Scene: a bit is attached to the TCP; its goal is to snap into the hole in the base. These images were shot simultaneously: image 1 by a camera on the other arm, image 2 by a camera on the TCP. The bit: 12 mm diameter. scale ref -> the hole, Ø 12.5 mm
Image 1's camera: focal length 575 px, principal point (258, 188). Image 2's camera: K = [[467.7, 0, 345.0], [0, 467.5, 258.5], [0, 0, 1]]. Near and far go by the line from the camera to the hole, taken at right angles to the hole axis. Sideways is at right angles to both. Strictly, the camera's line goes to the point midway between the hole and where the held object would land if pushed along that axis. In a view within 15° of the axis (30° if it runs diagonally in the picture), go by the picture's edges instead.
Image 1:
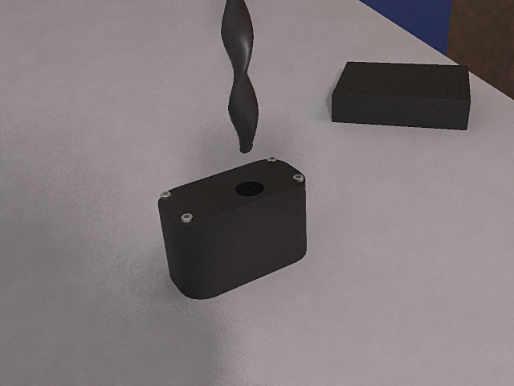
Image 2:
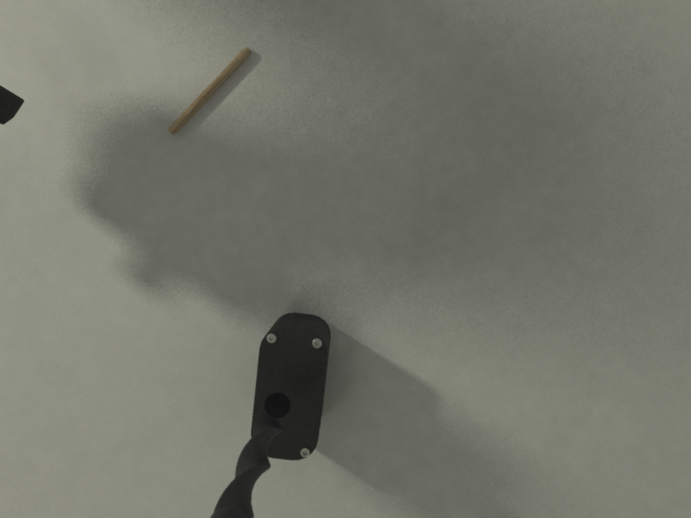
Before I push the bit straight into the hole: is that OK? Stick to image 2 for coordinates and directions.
Yes. It's lined up and straight, so guide it straight in.
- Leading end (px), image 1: (246, 146)
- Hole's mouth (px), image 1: (249, 188)
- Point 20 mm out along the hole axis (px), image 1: (246, 146)
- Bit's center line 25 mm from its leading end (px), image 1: (241, 88)
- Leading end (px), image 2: (270, 422)
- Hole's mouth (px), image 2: (277, 405)
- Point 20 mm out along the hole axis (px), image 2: (270, 423)
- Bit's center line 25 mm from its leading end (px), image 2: (259, 450)
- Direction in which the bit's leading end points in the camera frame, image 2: [0.00, -0.07, 1.00]
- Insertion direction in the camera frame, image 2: [0.01, -0.07, 1.00]
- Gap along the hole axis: 19.9 mm
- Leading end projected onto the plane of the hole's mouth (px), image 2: (277, 405)
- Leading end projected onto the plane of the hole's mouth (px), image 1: (249, 188)

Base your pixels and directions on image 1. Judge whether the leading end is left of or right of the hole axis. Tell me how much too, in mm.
Left, 0.1 mm
